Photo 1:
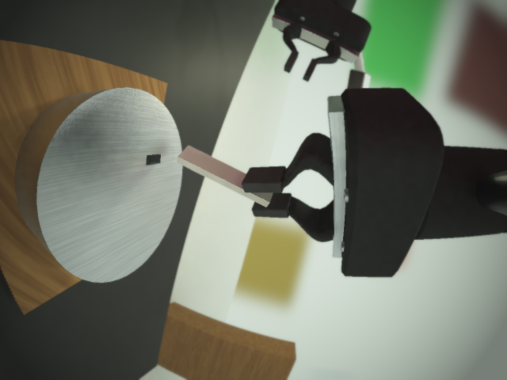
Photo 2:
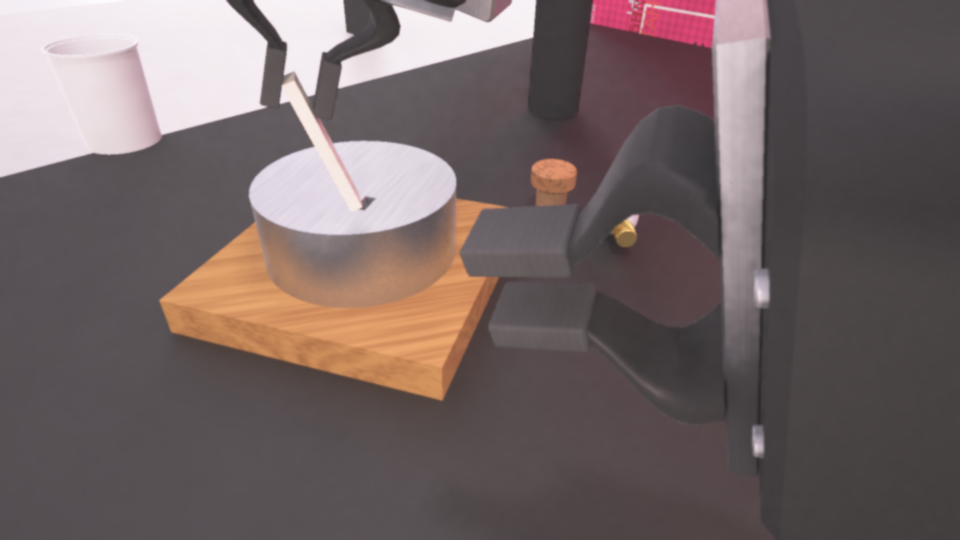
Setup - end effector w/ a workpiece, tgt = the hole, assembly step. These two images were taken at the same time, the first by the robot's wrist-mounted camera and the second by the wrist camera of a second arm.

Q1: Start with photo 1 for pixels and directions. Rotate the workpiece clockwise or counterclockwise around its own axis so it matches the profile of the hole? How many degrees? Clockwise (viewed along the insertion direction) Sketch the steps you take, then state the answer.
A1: Across its tip, its midline runs from [177, 159] to [188, 148]
Matched to the hole, that would run from [178, 154] to [186, 152]
So it's rolled about 31° counterclockwise
Final answer: clockwise, 31°
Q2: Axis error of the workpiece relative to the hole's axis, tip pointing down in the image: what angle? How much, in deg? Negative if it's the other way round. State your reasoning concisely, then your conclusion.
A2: Tip at [182, 153]
50 mm back along its center line: [261, 193]
If it were straight, that would be at [268, 170]
The difference has a component of 24.1 px down in the image
At about 1.92 px/mm, that's 24.1 / 1.92 = 12.6 mm
Its tail end leans asin(12.6 / 50) = 15° that way, so its tip points up in the image
Final answer: -15
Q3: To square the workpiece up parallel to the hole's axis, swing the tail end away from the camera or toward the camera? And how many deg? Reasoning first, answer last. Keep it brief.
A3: If it were straight, the workpiece would be seen about 57° from end-on
It's seen about 71° from end-on
Its tail end leans 71 - 57 = 14° away from the camera, so its tip points toward the camera
Final answer: toward, 14°
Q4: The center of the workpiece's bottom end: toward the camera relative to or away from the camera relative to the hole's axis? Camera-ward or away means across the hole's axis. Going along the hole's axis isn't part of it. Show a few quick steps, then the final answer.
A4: Photo 1: tip at [182, 153], hole at [154, 159]
Photo 2: tip at [355, 202], hole at [365, 202]
Let g be the gap along the axis, d the offset away from photo 1's camera, and s the offset downward in photo 1
s ≈ -6.1 mm
In photo 1 it looks 15.5 mm out along the axis: 0.77 g + 0.64 d + 0.02 s = 15.5
In photo 2 it looks 0.4 mm out along the axis: 0.88 g - 0.37 d + 0.3 s = 0.4
Solving: g = 8.5 mm, d = 14.2 mm
Final answer: away
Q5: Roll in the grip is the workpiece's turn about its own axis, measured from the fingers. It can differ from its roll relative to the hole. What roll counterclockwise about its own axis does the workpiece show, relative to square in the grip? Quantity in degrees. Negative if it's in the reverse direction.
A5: 0
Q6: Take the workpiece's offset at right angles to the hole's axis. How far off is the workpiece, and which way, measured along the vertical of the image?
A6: 6.1 mm toward the top
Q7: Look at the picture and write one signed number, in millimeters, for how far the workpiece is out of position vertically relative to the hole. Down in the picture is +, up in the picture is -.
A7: -6.1 mm
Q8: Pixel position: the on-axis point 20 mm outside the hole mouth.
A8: [184, 165]
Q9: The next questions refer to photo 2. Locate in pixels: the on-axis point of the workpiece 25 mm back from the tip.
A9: [327, 151]
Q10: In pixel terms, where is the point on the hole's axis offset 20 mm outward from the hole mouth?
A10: [361, 161]
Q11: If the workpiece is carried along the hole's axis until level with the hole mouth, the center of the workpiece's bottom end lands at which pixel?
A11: [357, 220]
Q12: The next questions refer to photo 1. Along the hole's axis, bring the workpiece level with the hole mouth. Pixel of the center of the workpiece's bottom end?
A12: [171, 151]
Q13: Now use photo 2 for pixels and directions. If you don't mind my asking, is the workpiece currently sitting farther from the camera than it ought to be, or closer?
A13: closer
